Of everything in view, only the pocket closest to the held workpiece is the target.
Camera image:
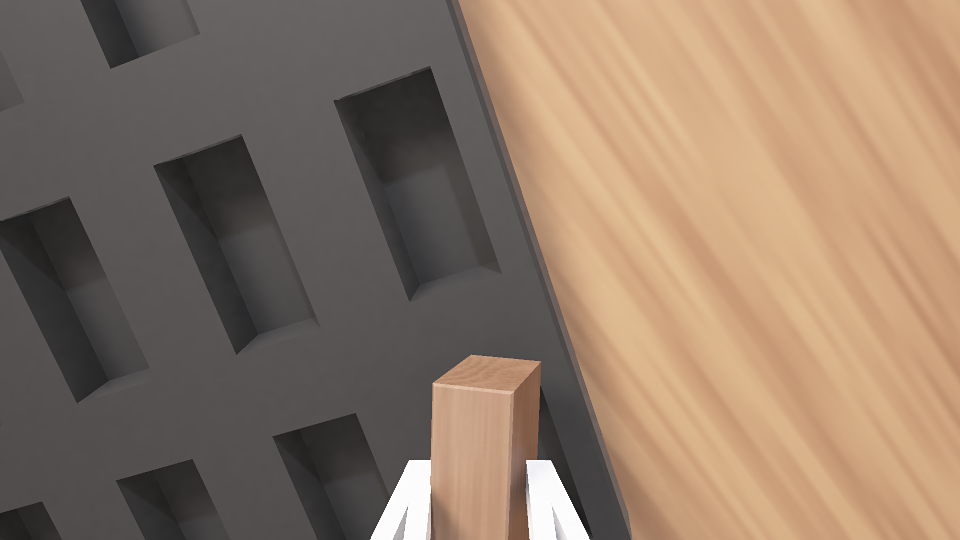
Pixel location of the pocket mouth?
(519, 464)
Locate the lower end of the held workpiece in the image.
(502, 448)
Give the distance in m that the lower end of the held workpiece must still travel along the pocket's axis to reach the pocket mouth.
0.0113 m
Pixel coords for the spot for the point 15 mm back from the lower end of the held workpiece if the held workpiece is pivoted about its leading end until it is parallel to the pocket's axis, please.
(497, 487)
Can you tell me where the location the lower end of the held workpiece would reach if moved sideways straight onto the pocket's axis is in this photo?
(516, 491)
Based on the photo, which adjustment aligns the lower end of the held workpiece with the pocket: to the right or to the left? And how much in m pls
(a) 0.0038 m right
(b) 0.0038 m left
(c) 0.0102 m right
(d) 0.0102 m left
a
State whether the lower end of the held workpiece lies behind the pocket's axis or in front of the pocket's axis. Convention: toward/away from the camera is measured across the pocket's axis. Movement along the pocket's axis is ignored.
in front
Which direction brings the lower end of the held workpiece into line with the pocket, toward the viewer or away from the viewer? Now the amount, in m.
0.0096 m away
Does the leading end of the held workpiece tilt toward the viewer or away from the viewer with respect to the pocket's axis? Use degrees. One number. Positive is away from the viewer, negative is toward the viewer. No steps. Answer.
8
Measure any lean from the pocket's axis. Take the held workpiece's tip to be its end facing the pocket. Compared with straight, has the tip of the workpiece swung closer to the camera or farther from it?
farther
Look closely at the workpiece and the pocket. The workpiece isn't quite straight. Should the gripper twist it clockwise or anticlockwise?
anticlockwise
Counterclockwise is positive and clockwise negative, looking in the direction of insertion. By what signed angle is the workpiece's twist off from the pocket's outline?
-19°
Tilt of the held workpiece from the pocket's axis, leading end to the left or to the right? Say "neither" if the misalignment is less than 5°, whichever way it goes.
right
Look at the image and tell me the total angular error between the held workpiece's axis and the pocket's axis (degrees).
14
